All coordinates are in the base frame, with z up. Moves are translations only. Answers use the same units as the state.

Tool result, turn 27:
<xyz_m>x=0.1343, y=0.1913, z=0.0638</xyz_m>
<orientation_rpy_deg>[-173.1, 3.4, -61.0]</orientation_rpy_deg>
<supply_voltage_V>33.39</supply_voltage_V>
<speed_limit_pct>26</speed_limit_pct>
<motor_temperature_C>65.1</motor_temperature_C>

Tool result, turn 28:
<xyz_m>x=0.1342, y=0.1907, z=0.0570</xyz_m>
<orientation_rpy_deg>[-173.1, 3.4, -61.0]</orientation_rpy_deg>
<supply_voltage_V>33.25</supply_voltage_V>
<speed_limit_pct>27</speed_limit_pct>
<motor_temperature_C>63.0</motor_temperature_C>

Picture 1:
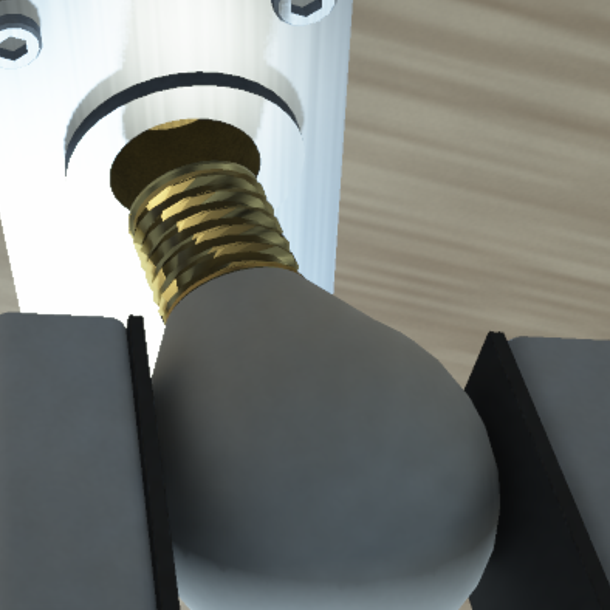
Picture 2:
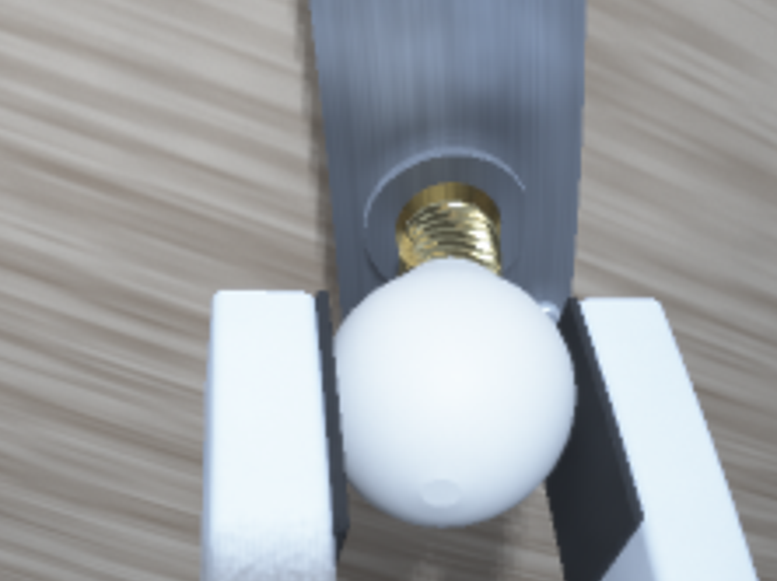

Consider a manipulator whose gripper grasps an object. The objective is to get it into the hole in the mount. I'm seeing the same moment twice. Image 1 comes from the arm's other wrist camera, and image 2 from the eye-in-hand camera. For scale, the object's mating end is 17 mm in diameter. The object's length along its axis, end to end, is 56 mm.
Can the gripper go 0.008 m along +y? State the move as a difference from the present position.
x=0.0000, y=0.0080, z=0.0000
